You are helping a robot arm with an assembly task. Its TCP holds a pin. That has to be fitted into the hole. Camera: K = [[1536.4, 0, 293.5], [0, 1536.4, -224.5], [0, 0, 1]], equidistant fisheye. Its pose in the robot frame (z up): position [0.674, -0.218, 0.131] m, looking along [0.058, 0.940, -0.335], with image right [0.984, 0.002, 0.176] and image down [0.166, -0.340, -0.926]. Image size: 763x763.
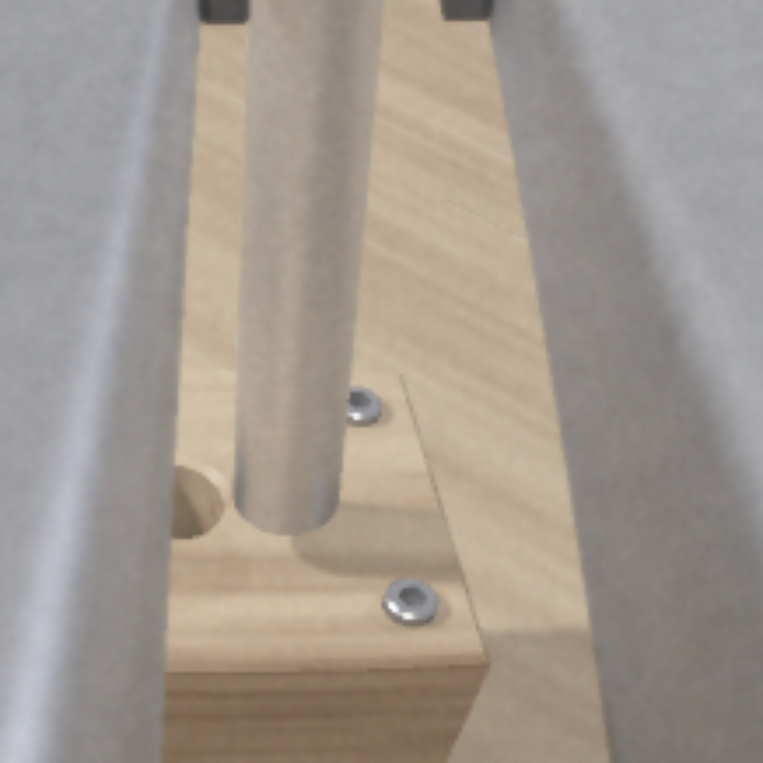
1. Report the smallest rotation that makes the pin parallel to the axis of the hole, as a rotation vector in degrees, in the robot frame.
[-4, 8, 0]
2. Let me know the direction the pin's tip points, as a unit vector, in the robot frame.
[0.13, 0.06, -0.99]
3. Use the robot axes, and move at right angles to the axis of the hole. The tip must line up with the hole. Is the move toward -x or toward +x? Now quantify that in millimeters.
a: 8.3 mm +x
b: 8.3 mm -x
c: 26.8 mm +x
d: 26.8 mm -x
b
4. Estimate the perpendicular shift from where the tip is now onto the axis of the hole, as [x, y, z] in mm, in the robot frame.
[-8.3, 2.9, 0.0]
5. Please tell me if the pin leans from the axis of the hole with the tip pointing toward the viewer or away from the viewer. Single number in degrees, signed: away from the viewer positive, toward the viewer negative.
4
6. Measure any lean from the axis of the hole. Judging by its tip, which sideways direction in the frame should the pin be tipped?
Left
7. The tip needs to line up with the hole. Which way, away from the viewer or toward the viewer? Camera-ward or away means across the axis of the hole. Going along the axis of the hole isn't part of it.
Away
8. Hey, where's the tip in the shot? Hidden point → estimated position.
(286, 495)
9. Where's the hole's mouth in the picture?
(172, 495)
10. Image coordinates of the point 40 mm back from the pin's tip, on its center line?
(311, 73)
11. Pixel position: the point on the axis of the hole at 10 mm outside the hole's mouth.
(190, 408)
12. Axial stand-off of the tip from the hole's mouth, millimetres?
4.8 mm
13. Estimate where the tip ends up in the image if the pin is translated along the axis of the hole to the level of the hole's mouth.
(275, 535)
